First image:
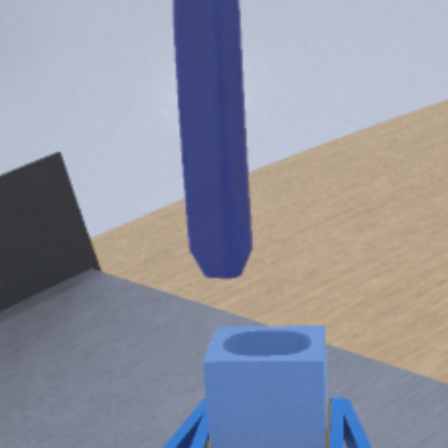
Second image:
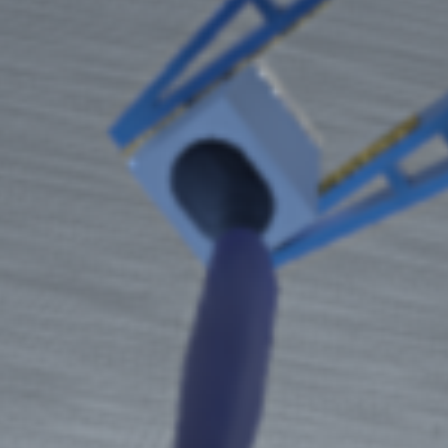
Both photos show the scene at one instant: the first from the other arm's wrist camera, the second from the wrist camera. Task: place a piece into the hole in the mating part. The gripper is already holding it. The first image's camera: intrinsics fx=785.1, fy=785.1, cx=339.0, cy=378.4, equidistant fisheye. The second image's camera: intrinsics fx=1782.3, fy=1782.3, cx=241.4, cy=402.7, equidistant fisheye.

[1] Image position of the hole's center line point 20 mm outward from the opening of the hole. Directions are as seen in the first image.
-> (261, 211)

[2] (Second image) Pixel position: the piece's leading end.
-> (247, 261)

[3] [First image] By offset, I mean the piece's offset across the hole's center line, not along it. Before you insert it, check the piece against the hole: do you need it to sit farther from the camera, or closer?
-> Closer

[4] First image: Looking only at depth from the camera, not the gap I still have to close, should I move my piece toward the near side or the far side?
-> Toward the near side.

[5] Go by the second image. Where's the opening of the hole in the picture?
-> (222, 192)

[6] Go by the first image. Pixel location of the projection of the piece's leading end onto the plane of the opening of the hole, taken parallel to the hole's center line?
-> (227, 342)

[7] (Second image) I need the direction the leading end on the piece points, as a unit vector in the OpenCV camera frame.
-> [0.06, -0.37, 0.93]

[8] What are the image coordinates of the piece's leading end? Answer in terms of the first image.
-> (223, 275)

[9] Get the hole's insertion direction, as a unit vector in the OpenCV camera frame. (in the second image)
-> [0.05, -0.34, 0.94]

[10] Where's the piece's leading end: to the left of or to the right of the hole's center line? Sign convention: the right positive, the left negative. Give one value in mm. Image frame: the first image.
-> -5.9

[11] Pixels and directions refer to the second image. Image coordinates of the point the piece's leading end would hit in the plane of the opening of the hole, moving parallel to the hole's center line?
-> (252, 236)

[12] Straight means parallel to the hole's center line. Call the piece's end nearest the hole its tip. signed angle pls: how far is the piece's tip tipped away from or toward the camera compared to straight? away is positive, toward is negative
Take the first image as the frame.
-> -2°

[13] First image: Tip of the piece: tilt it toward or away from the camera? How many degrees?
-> Away, 2°

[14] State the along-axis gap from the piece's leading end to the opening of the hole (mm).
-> 10.6 mm

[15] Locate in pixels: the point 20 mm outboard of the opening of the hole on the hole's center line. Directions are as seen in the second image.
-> (209, 238)

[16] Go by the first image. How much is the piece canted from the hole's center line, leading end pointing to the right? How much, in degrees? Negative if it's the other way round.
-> 1

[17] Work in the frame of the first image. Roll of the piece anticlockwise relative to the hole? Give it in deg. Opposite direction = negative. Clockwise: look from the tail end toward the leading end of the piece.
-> -22

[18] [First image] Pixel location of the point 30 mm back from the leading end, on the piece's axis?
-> (209, 66)

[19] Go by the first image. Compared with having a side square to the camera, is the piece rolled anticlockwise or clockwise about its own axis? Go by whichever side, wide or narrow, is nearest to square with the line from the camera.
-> clockwise

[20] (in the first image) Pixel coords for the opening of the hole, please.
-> (267, 342)
